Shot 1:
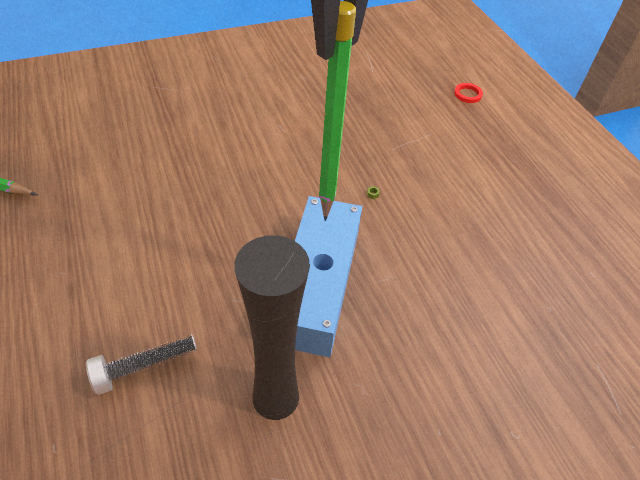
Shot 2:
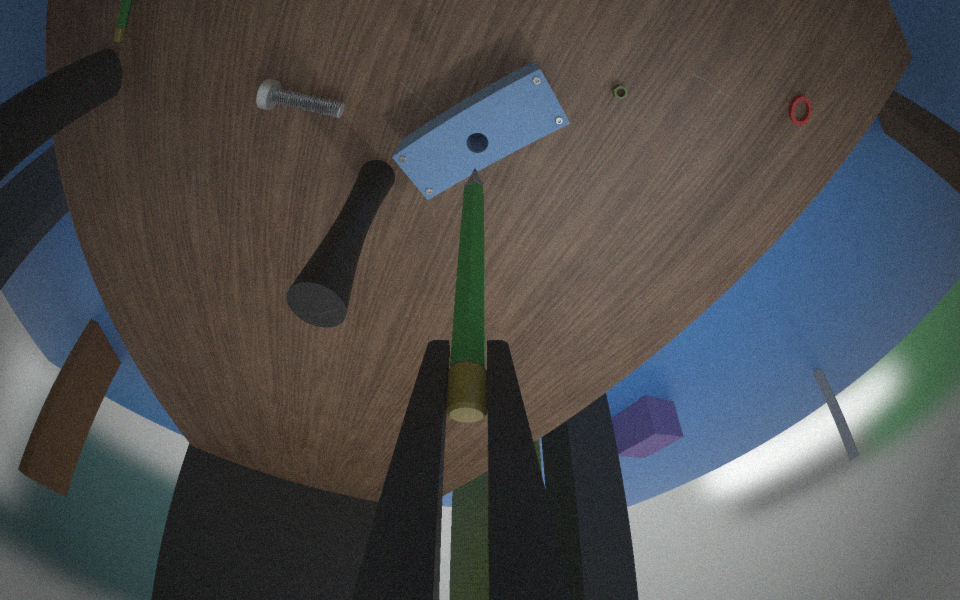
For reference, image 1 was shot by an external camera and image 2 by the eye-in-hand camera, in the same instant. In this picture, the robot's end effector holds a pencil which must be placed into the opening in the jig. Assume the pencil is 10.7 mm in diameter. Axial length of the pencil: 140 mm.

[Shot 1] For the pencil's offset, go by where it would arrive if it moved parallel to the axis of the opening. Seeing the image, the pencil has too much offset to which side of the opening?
The left
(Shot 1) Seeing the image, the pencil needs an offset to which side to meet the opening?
The right
